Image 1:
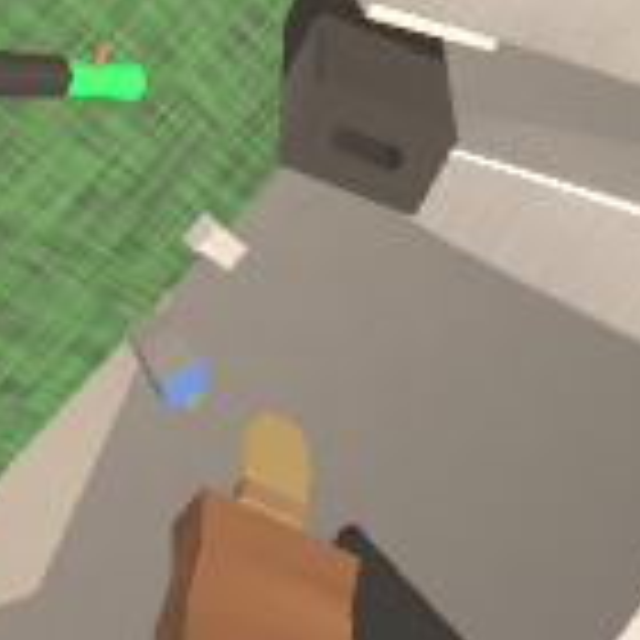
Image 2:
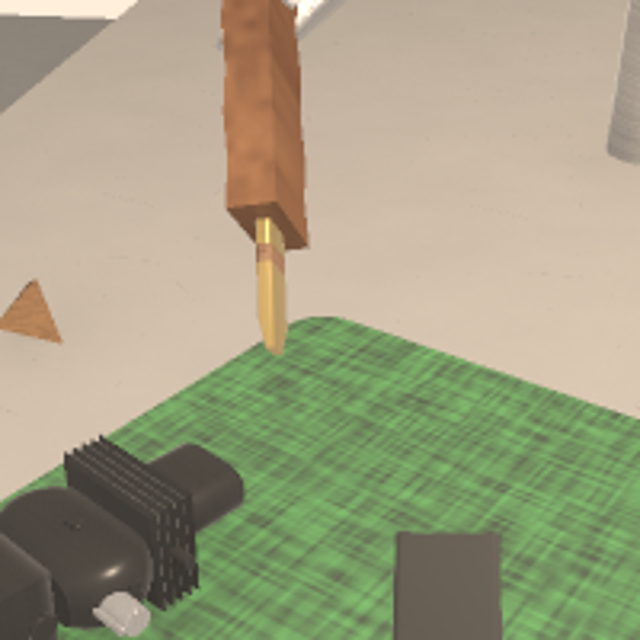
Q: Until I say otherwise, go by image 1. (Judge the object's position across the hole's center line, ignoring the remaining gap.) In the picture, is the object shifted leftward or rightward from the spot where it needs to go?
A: It's shifted leftward.
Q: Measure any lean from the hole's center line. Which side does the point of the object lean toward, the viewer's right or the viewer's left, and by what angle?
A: The viewer's right, 3°
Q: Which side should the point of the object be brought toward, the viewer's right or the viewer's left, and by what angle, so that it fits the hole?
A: The viewer's left, 3°
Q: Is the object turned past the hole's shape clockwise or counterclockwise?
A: clockwise
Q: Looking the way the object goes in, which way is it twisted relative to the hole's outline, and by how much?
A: Clockwise, 7°
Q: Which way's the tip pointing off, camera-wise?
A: Toward the camera.
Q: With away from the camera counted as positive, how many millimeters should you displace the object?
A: -21.8 mm
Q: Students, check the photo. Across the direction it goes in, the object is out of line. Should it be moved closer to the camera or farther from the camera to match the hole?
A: Closer
